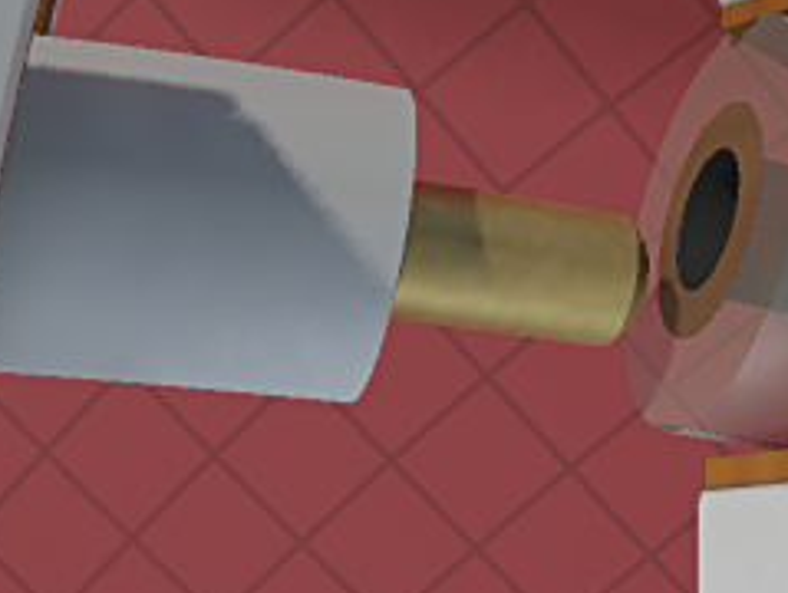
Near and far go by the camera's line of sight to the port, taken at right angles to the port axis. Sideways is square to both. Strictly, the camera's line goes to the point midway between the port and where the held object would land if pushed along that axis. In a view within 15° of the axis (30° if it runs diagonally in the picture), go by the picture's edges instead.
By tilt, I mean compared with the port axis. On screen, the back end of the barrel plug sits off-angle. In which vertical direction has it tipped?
Down

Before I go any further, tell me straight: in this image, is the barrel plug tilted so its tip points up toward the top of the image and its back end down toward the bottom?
Yes

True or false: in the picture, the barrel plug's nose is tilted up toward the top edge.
True

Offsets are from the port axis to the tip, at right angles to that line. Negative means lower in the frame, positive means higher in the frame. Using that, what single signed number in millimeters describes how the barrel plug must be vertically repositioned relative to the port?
+3 mm

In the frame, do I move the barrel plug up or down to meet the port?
up

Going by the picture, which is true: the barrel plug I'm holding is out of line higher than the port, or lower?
lower

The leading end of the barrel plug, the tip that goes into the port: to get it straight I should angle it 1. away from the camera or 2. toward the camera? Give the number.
2

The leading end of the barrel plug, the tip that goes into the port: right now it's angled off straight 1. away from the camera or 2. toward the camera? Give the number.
1

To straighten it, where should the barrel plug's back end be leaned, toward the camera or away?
It should be leaned away from the camera.

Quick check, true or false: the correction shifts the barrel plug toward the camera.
True

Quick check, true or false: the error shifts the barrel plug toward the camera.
False

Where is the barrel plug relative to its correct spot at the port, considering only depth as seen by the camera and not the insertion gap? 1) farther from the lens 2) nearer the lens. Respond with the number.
1
